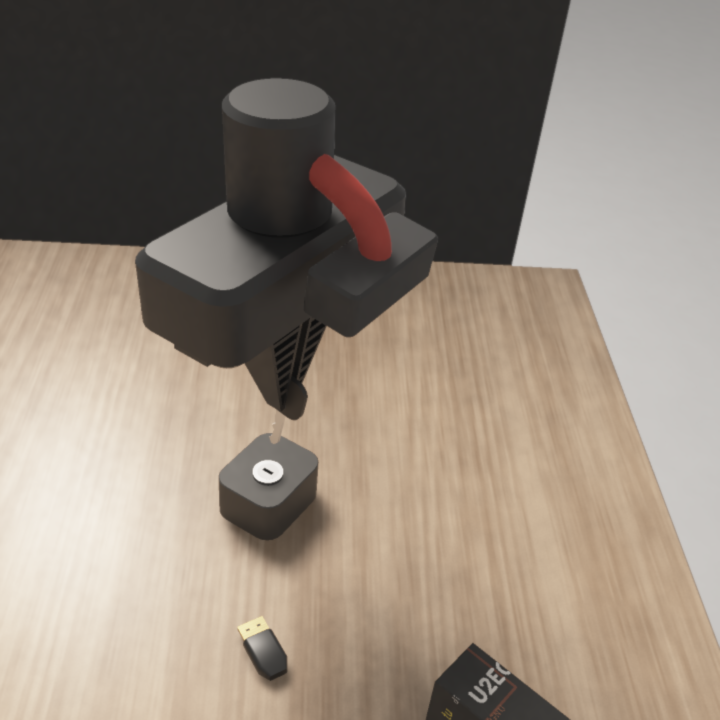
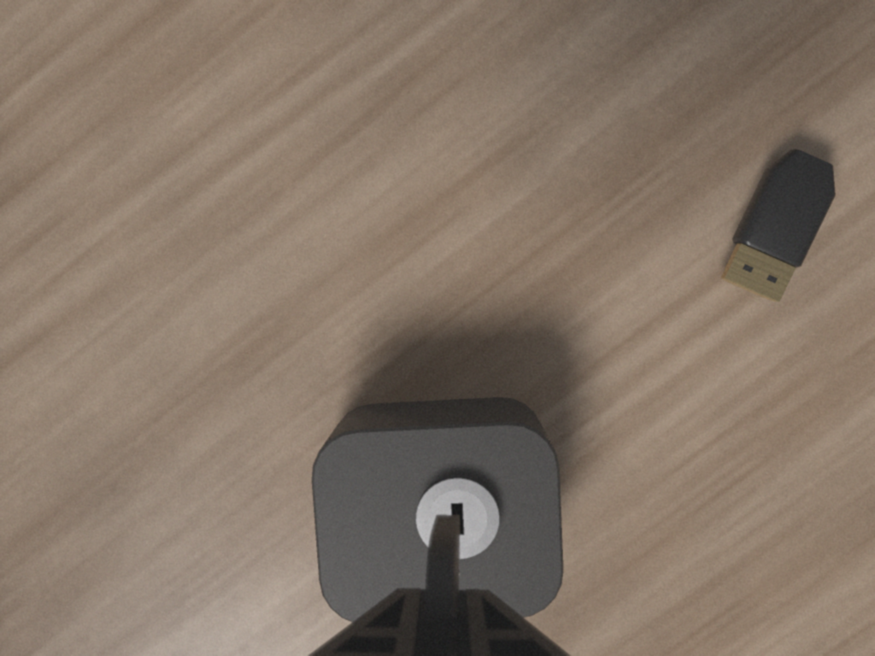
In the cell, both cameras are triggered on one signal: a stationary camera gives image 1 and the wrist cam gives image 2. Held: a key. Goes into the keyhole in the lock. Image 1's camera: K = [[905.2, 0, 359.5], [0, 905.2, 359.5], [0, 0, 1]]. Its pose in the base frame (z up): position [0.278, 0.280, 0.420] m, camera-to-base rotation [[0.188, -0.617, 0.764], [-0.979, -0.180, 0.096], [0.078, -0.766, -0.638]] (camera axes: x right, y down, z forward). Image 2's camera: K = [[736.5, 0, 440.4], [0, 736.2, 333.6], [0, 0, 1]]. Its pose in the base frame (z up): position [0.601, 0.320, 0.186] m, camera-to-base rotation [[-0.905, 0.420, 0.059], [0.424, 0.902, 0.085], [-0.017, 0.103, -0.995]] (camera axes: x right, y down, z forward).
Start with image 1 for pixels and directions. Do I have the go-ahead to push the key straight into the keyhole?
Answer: No. Tilt the key's rear end 8° left and 4° away from the camera, pivoting on its tip. Twist it 4° counterclockwise, as seen from its rear end. Shift the key 2.6 mm left and 1.3 mm away from the camera. Then guide it straight in.
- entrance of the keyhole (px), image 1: (268, 471)
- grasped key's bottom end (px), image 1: (273, 442)
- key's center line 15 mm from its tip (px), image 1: (277, 424)
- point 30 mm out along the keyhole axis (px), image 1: (268, 433)
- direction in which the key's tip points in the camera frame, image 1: [-0.22, 0.71, 0.67]
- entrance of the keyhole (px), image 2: (457, 519)
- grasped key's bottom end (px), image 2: (454, 553)
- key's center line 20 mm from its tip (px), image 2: (449, 587)
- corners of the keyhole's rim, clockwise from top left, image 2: (450, 503), (462, 502), (464, 534), (452, 535)
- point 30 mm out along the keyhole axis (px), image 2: (458, 582)
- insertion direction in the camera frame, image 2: [0.02, -0.10, 0.99]
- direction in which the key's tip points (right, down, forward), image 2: [0.05, 0.05, 1.00]
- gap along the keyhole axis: 24.7 mm
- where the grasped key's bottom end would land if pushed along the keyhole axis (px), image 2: (454, 505)
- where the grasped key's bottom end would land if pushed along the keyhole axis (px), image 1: (272, 473)
